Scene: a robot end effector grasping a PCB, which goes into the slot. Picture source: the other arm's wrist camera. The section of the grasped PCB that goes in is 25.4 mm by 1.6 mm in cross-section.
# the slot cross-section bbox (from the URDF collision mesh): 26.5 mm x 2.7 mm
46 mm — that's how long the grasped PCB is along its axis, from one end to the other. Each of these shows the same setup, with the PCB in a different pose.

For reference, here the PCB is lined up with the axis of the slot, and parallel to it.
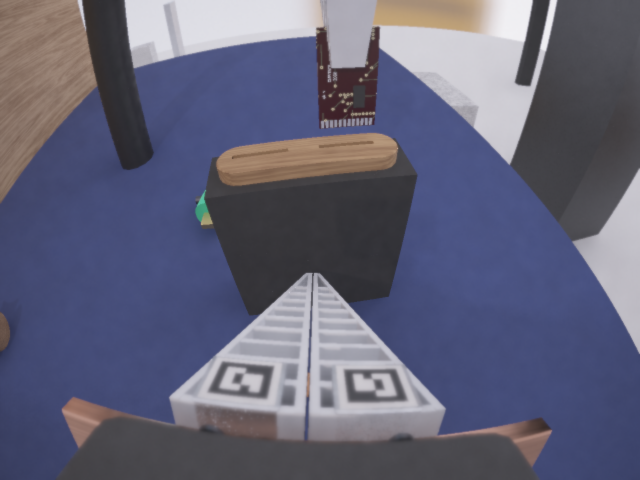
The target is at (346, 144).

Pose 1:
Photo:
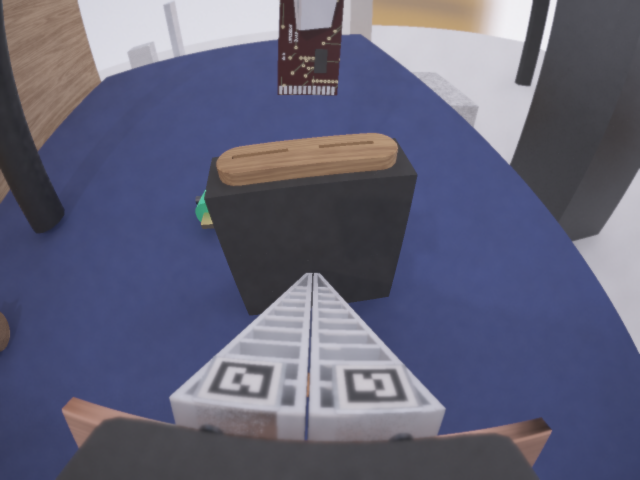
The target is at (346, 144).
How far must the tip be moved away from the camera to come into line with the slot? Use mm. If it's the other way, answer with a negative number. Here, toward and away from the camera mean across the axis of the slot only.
1.3
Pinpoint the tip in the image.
(307, 94)
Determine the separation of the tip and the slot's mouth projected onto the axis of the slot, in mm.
26.4 mm
